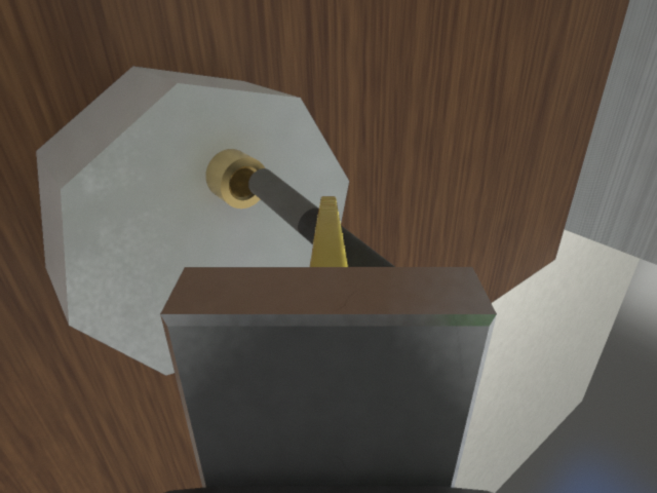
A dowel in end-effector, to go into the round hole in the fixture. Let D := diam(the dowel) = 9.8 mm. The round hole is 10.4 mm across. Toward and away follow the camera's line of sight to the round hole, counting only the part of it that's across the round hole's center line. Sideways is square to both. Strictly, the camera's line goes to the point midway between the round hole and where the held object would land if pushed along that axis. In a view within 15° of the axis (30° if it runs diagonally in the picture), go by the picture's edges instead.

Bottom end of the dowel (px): (261, 181)
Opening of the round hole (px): (245, 183)
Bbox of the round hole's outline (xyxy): [231, 168, 258, 198]
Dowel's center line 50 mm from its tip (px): (354, 257)
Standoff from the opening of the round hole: 2.3 mm
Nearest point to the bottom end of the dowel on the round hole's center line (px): (248, 185)
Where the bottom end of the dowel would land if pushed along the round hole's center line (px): (257, 179)
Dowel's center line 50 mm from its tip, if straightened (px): (356, 237)
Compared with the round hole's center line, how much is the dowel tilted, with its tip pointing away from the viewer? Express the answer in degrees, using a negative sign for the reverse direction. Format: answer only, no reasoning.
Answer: -5
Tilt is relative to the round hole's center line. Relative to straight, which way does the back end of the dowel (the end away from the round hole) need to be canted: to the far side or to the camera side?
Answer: Camera side
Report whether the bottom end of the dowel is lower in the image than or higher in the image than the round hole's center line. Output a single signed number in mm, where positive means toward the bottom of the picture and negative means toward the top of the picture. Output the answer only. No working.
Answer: -3.5
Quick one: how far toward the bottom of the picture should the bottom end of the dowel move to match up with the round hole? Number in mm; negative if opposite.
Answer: 3.5
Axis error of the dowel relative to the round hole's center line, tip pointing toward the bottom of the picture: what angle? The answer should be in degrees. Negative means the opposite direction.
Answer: -6
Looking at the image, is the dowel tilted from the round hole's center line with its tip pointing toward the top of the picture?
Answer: Yes
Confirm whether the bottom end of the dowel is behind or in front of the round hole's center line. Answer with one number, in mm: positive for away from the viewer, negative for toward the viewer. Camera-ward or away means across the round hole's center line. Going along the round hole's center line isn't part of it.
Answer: 3.6
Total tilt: 7 degrees
